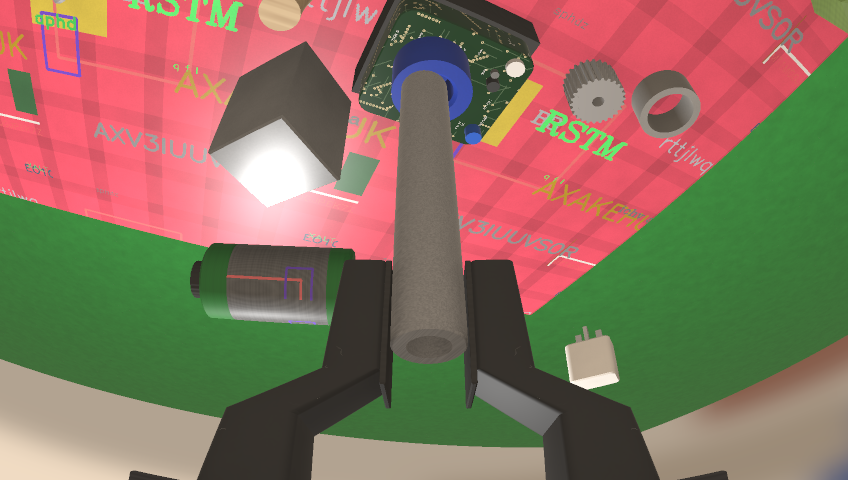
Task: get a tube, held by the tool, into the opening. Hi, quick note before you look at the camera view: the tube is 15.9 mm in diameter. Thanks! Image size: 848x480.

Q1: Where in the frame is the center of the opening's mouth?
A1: [432, 93]

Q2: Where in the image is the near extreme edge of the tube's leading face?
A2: [423, 70]

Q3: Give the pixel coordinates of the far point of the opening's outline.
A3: [432, 110]

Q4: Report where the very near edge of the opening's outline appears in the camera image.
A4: [431, 76]

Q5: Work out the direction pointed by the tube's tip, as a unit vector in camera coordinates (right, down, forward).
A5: [-0.02, -0.75, 0.67]

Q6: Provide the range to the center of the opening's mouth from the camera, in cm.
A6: 18.0 cm

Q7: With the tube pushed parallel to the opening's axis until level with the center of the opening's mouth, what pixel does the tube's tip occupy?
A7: [423, 76]

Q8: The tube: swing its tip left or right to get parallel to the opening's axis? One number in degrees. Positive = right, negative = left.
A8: 0

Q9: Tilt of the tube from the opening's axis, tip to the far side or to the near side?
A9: Far side

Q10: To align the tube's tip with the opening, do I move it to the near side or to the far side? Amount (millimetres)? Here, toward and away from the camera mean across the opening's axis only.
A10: Far side, 8 mm

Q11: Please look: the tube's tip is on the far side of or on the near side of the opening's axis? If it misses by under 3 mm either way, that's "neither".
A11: Near side

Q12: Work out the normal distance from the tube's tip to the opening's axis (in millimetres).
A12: 9 mm
